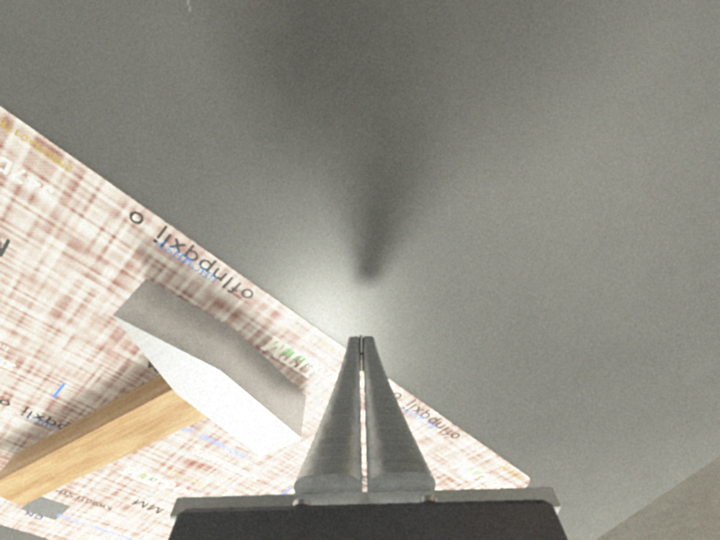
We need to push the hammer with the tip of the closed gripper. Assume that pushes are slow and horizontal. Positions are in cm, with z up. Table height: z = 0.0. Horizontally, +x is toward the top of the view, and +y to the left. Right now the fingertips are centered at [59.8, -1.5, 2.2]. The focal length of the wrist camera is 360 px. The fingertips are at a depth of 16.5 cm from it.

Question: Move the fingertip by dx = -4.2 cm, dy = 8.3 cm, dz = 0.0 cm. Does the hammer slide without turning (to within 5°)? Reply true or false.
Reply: true

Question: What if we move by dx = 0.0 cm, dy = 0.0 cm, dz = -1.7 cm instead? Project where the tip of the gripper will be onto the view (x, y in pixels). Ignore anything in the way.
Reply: [360, 317]
